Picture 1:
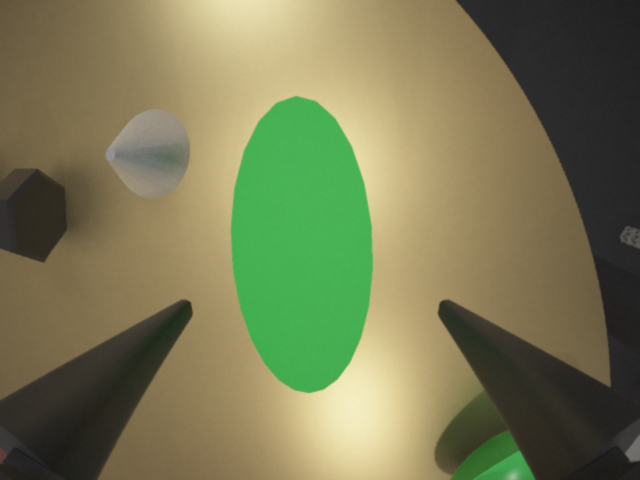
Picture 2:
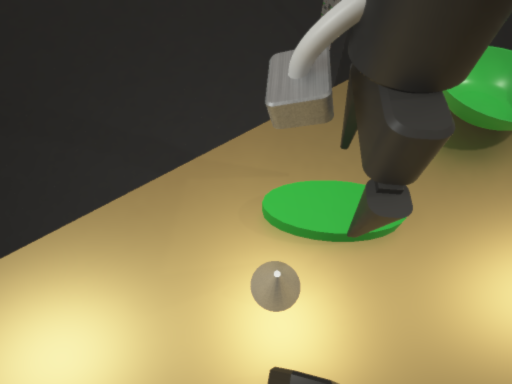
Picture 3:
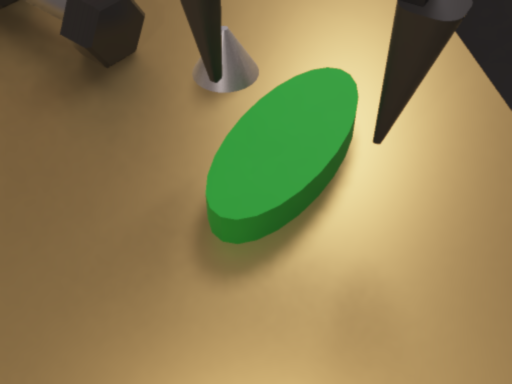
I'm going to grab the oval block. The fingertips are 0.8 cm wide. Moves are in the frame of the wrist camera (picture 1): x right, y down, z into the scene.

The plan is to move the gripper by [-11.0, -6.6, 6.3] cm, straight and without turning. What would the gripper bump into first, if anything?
The oval block
